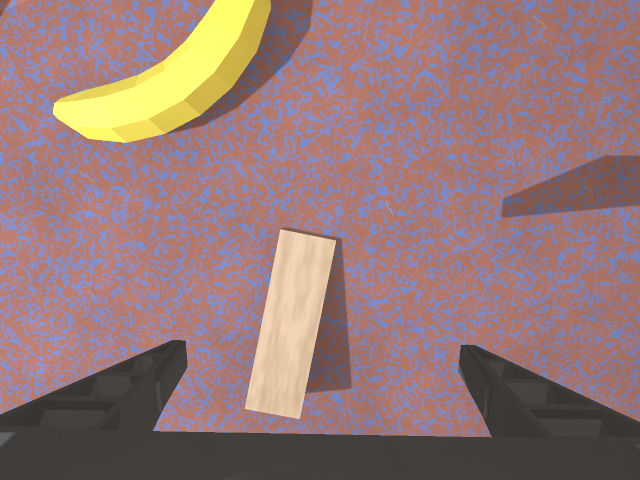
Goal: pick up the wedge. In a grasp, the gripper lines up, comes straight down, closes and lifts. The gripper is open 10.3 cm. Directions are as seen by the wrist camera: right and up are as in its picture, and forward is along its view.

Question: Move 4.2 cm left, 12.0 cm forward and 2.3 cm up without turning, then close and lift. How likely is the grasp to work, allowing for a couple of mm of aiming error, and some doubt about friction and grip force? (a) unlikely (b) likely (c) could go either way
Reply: c

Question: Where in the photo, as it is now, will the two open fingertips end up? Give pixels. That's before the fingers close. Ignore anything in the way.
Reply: (180, 270) and (336, 273)

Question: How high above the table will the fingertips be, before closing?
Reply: 0.7 cm

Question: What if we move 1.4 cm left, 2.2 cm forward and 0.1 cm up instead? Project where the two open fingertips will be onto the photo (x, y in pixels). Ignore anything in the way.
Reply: (170, 338) and (409, 342)

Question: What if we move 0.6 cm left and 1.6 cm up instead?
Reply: (170, 310) and (442, 315)

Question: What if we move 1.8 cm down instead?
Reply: (187, 401) and (459, 406)

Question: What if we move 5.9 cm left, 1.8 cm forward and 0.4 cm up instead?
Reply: (59, 332) and (303, 336)

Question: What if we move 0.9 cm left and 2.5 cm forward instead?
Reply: (185, 338) and (420, 341)

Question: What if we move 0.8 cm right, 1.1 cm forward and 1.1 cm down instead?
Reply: (214, 374) and (469, 378)

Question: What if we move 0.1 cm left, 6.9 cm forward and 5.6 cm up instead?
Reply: (225, 216) and (415, 219)
